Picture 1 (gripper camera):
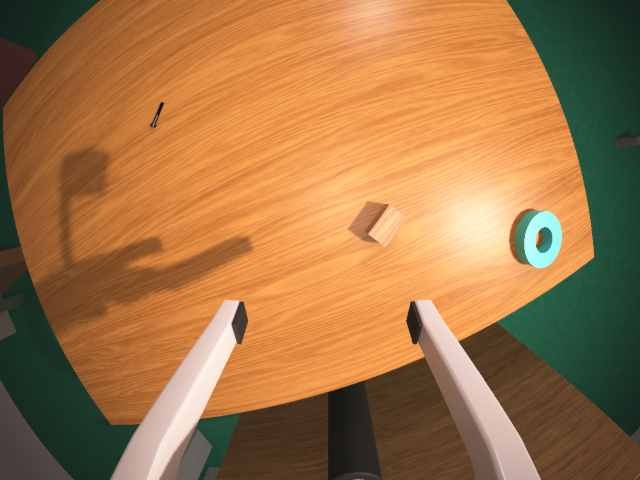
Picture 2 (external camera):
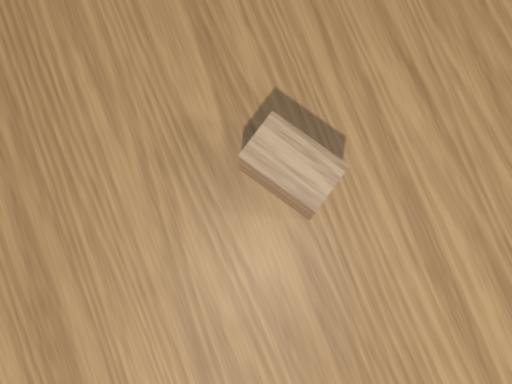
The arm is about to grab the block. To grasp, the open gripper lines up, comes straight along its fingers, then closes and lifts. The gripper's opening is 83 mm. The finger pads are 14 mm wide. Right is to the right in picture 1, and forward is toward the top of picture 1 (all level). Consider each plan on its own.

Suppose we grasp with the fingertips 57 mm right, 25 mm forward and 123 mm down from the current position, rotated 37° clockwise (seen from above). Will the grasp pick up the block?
No

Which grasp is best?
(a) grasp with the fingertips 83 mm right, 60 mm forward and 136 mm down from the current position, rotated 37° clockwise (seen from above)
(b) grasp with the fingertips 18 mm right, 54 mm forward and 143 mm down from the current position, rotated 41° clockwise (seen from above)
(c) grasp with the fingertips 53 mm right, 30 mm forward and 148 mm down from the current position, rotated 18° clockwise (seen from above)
(c)

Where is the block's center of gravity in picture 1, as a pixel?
(385, 224)

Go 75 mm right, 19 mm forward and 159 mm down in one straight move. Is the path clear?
No

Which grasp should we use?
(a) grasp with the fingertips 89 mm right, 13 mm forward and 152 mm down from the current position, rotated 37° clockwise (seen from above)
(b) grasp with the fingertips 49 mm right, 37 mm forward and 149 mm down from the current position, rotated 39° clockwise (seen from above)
(b)

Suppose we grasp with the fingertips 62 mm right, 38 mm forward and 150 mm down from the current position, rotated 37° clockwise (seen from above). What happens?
It's held firmly, and lifts cleanly.

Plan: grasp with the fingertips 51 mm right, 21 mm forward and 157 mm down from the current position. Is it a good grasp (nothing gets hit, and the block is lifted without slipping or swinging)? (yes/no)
no

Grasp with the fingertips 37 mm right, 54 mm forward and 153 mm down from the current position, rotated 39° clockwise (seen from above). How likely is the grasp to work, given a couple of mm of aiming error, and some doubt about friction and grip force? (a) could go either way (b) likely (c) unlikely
a
